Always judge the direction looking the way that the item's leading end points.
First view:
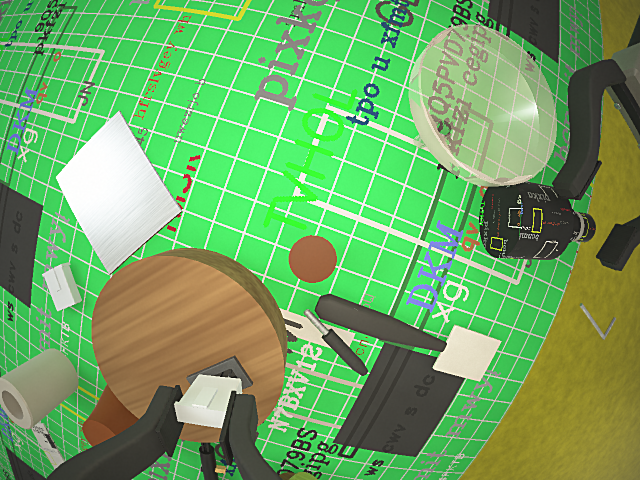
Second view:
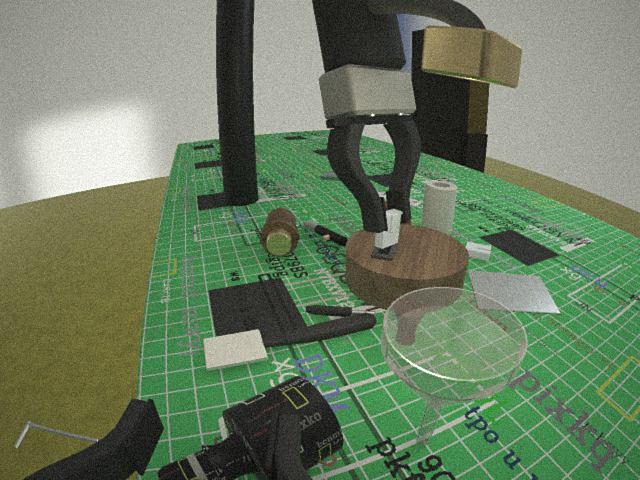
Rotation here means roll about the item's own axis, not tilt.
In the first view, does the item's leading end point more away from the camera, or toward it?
away
